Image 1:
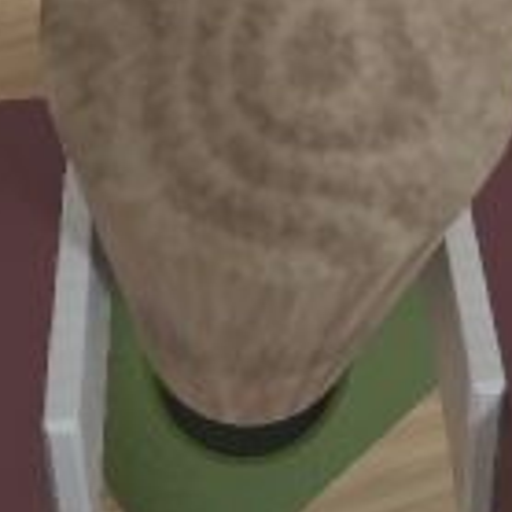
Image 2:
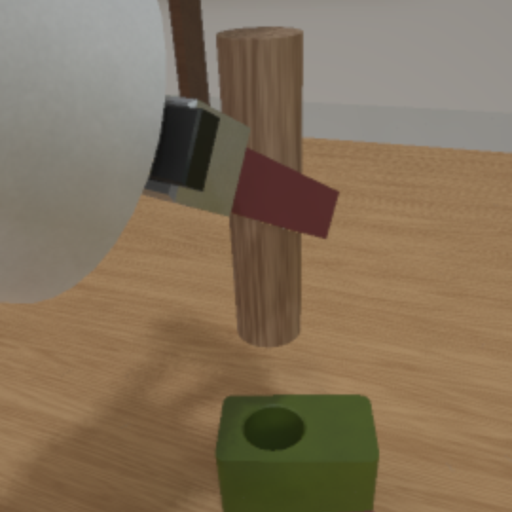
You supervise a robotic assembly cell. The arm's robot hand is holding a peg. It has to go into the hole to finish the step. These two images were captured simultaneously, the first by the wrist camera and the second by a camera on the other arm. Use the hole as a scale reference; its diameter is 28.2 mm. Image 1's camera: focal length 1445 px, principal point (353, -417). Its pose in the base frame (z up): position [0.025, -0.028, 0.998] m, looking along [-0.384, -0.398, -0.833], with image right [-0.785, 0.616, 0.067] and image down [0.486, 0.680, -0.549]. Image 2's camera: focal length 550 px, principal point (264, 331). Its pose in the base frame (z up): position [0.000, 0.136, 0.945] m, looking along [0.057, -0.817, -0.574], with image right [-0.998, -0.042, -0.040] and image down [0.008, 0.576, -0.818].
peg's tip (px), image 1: (251, 294)
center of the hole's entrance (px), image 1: (248, 343)
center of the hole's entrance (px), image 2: (273, 426)
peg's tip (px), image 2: (269, 328)
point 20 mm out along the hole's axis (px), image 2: (272, 393)
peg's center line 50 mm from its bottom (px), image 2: (265, 211)
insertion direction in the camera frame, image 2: [0.04, 0.82, 0.57]
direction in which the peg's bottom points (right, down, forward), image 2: [0.03, 0.81, 0.58]
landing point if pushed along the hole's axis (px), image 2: (273, 426)
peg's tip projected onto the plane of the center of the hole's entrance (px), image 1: (248, 347)

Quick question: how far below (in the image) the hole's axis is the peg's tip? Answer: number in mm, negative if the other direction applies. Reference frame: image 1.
0.5

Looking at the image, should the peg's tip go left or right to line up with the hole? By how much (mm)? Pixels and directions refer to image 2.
right, 0.3 mm
